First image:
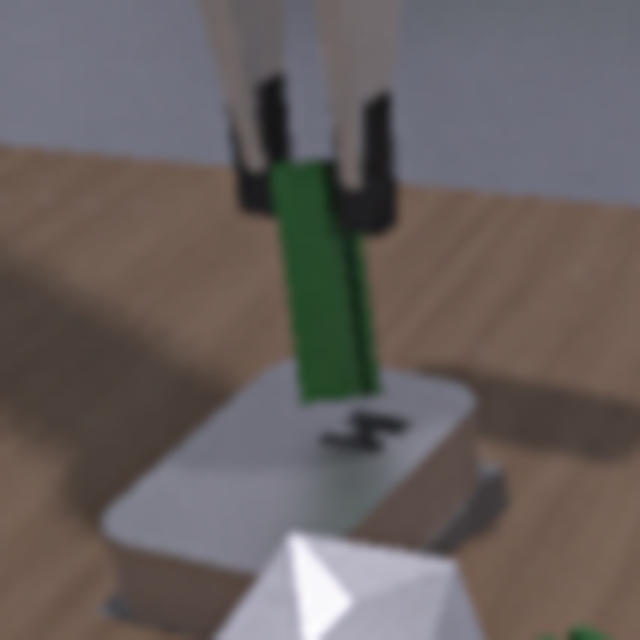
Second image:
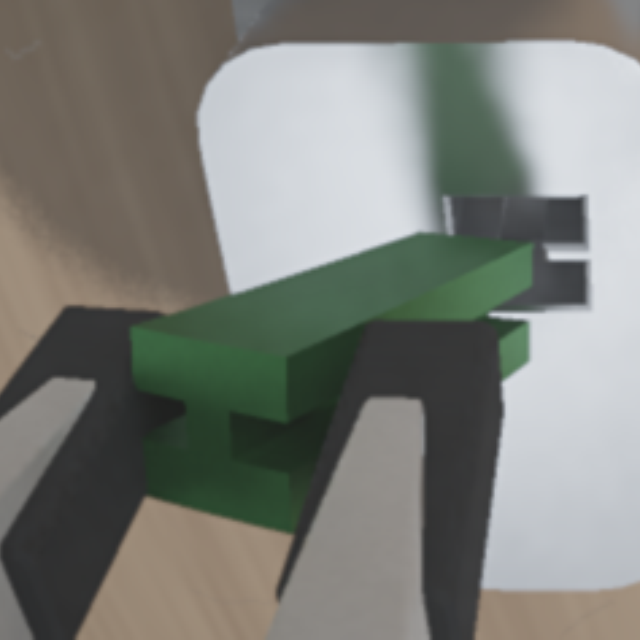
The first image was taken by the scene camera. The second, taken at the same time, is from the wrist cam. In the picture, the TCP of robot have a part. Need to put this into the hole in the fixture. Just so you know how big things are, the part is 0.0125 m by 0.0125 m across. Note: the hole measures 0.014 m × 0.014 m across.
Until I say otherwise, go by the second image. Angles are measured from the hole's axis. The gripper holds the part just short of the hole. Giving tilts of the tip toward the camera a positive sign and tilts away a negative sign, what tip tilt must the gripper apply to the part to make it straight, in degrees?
+21°

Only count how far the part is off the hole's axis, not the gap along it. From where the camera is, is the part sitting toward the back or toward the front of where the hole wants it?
back

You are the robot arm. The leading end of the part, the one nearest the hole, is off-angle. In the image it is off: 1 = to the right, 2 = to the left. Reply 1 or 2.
1

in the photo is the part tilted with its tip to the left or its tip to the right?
right

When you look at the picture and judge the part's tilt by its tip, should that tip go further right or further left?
The tip should go further left.

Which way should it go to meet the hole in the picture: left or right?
Right
